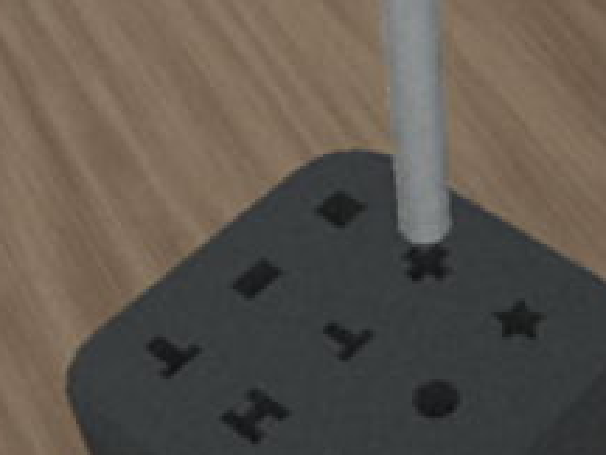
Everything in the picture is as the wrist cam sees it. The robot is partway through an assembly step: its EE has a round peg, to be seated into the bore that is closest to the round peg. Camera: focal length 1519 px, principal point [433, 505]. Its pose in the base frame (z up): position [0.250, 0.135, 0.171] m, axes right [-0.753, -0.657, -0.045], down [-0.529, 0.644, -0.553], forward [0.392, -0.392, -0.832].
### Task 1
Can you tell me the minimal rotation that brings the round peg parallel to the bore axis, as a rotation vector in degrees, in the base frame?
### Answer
[0, 0, 0]
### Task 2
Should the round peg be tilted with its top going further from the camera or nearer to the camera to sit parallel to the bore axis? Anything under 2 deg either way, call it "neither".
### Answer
neither
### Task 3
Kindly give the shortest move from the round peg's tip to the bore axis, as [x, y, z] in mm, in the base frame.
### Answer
[0.1, 0.0, 0.0]
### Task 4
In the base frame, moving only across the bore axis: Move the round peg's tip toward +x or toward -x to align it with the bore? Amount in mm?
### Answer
0.1 mm +x
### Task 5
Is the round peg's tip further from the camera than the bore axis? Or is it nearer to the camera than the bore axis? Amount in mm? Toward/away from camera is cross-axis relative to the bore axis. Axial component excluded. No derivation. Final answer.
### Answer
0.0 mm
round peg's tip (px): [424, 225]
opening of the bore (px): [436, 398]
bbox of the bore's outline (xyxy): [413, 380, 460, 417]
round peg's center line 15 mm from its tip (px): [416, 111]
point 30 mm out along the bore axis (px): [423, 217]
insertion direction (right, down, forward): [0.05, 0.55, 0.83]
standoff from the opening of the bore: 29.0 mm
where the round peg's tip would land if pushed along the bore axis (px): [437, 399]
